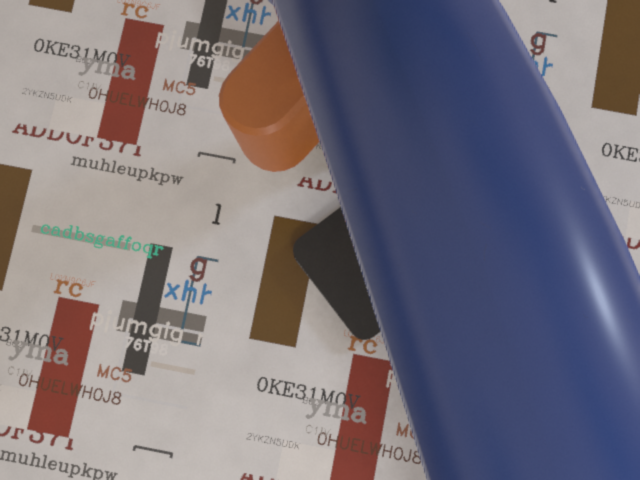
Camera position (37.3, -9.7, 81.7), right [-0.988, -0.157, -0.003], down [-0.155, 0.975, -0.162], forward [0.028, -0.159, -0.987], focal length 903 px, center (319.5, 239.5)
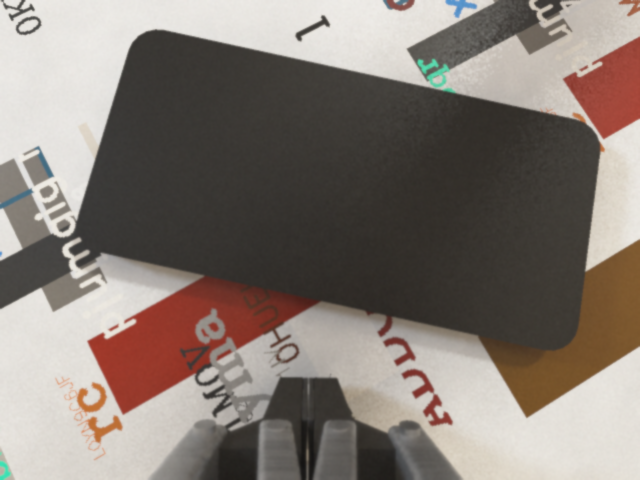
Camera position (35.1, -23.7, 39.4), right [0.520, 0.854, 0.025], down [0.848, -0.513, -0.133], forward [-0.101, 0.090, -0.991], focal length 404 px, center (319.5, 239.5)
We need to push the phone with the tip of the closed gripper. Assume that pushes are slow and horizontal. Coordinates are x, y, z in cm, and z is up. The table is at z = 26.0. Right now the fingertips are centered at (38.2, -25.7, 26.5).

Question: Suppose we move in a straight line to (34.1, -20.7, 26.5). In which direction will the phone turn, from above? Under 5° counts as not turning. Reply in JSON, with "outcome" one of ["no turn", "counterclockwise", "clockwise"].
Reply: {"outcome": "counterclockwise"}
